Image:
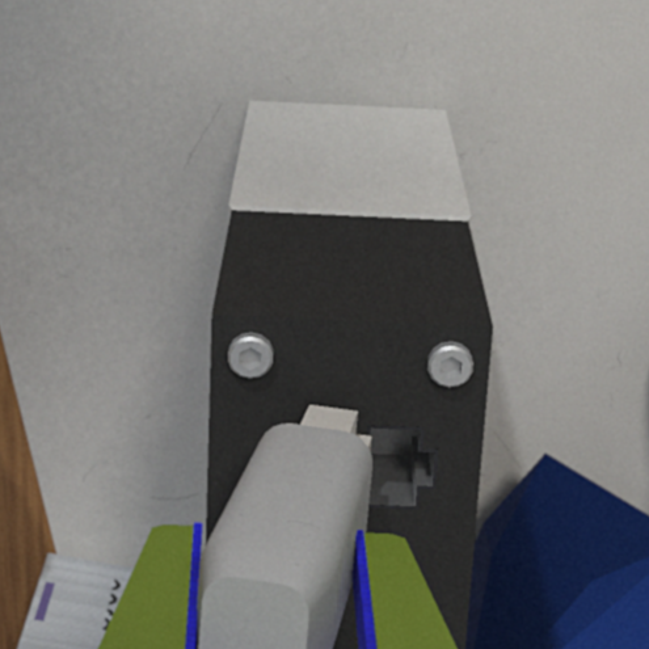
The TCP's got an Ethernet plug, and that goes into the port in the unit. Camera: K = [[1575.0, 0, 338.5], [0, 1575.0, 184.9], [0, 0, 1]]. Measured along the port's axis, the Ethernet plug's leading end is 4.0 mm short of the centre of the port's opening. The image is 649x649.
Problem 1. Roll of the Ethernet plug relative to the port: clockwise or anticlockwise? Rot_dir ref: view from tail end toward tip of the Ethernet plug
clockwise

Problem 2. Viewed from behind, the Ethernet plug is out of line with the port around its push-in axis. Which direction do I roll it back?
Counterclockwise

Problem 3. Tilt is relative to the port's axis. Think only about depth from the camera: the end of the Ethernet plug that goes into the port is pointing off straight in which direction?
Away from the camera

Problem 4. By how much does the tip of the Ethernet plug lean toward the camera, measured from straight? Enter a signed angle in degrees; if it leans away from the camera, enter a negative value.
-6.3°

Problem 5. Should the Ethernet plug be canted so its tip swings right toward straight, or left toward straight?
Left

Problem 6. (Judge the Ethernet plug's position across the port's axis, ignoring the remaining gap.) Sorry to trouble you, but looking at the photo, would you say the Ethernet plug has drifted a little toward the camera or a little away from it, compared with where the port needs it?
toward

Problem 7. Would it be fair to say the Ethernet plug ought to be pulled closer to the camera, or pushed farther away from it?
pushed

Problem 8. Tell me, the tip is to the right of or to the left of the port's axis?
left
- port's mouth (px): [393, 467]
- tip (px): [330, 447]
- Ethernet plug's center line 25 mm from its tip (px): [299, 524]
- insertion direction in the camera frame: [0.00, -0.32, 0.95]
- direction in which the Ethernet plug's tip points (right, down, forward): [0.14, -0.21, 0.97]
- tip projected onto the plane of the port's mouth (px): [330, 433]
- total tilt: 10.3 degrees
